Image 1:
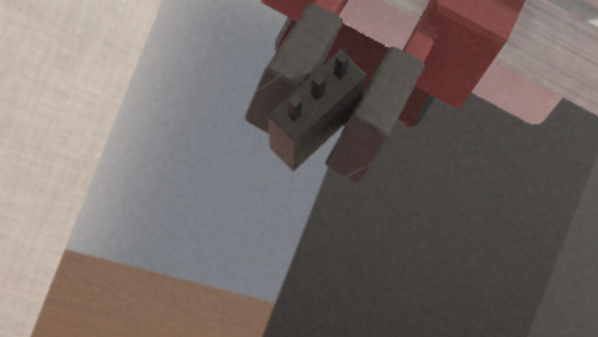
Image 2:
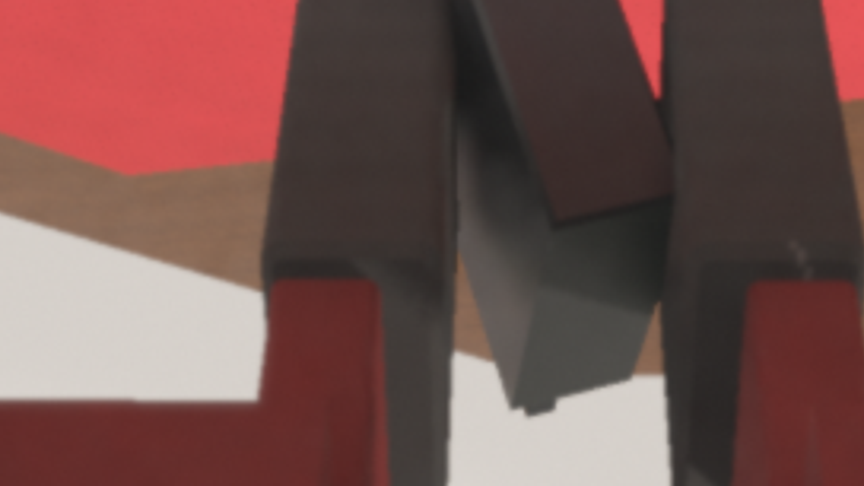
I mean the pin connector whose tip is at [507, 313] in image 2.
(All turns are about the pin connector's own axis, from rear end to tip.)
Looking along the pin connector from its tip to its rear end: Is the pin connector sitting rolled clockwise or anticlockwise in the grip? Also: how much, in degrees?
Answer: 17 degrees clockwise
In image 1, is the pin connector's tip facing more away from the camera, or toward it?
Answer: toward
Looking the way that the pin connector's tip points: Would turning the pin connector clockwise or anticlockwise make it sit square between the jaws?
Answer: clockwise
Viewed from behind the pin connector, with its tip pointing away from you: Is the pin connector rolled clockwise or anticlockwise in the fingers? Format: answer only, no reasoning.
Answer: anticlockwise
